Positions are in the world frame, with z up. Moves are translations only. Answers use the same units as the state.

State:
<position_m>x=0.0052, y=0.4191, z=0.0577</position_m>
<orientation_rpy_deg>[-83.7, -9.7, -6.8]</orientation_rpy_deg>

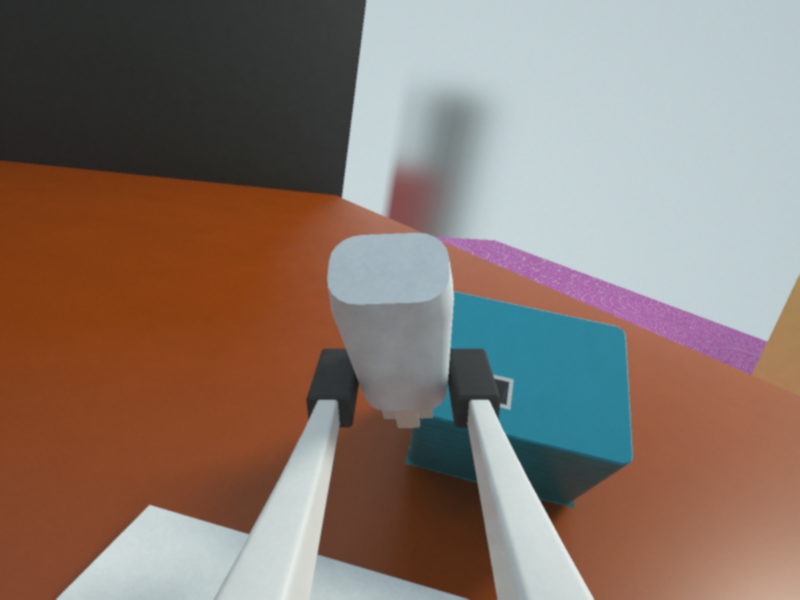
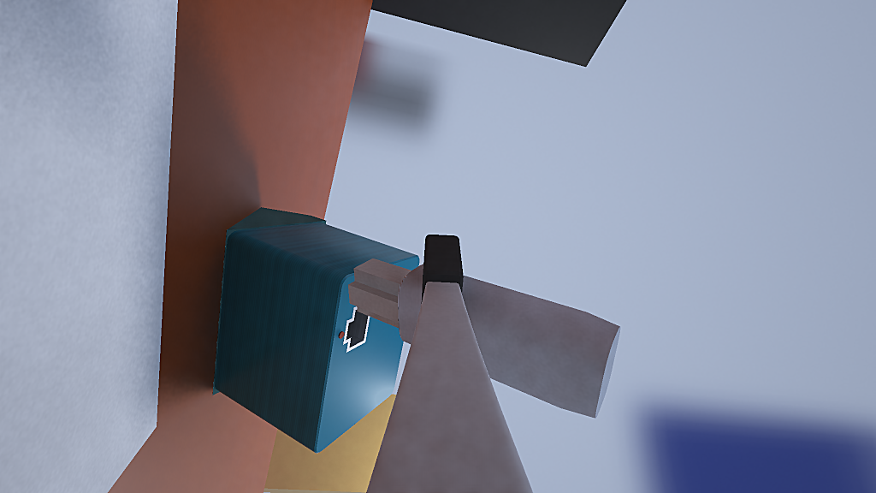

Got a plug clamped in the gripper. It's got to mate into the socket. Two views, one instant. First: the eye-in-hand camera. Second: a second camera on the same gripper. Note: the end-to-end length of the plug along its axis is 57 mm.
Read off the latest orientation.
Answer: [-83.7, -9.7, -6.8]
